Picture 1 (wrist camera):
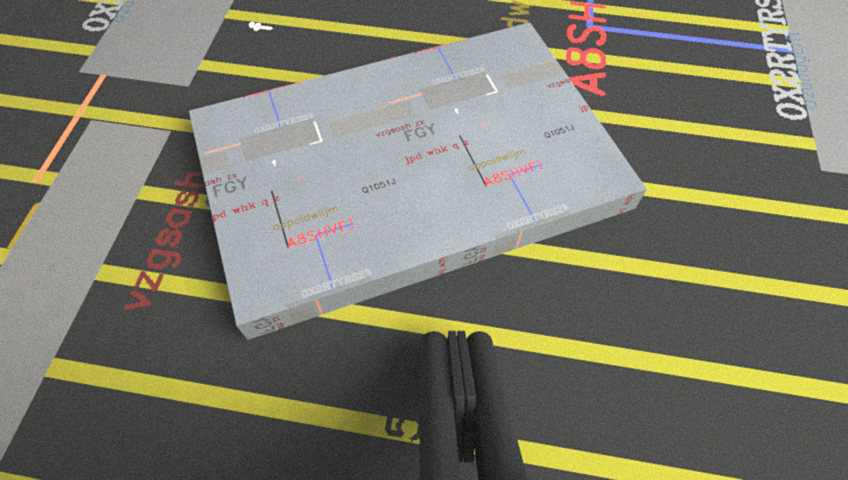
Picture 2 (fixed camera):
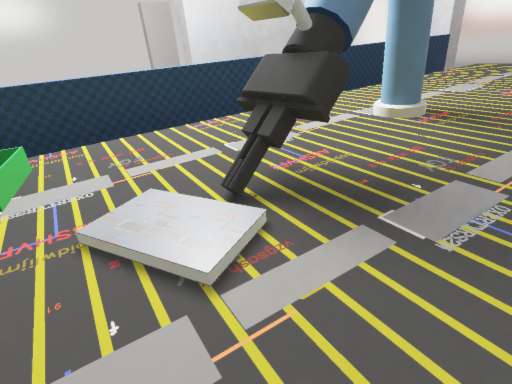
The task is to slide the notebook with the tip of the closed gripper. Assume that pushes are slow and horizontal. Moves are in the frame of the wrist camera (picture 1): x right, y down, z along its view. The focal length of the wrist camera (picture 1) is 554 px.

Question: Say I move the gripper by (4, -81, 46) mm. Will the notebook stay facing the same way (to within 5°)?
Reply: No

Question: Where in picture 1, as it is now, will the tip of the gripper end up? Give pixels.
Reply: (459, 114)

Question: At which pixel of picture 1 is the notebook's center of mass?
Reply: (408, 158)

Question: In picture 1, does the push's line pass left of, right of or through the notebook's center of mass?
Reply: Right of it

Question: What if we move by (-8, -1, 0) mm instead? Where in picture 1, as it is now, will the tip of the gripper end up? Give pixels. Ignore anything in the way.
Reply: (428, 353)

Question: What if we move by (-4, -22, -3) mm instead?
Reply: (442, 283)

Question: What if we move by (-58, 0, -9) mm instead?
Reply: (245, 365)
